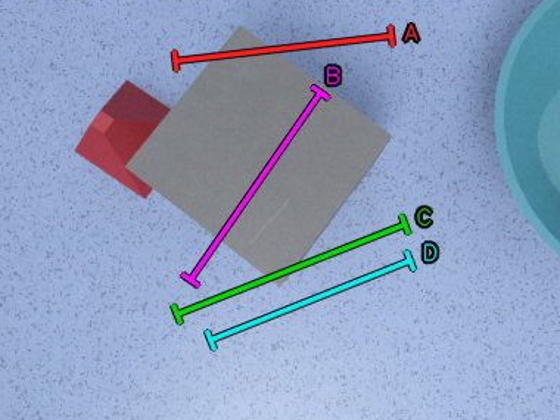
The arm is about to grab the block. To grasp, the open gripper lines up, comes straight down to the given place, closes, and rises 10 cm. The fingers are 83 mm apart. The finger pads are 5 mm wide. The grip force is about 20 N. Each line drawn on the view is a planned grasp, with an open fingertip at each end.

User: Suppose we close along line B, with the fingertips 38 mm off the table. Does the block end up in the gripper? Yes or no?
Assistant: Yes
